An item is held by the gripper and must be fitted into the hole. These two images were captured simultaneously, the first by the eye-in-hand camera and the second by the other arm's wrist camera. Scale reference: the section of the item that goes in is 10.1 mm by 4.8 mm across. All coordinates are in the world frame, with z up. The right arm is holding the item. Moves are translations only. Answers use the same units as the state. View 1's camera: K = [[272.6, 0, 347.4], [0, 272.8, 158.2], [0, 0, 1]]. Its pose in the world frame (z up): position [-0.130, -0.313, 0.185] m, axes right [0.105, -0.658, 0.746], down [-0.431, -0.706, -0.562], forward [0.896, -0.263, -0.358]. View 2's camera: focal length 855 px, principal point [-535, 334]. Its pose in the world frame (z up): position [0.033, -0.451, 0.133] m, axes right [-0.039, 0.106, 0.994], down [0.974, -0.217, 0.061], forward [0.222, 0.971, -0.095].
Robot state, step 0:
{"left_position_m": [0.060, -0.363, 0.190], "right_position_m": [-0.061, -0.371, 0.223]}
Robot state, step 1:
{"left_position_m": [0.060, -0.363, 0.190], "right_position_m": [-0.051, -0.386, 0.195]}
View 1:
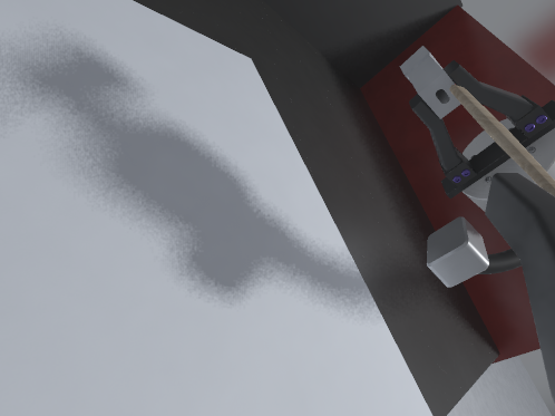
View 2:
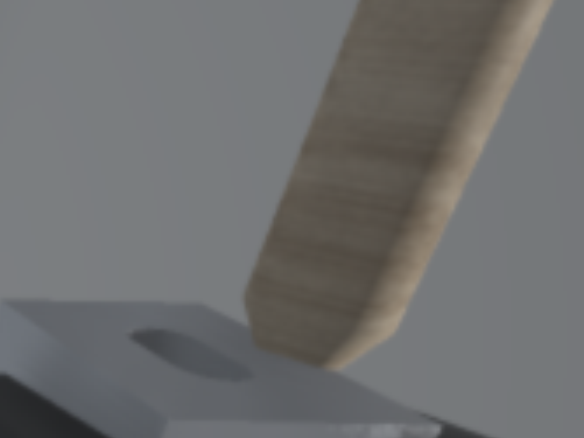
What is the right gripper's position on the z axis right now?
0.195 m
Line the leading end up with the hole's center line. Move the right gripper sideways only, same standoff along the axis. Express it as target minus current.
[0.000, 0.000, -0.009]
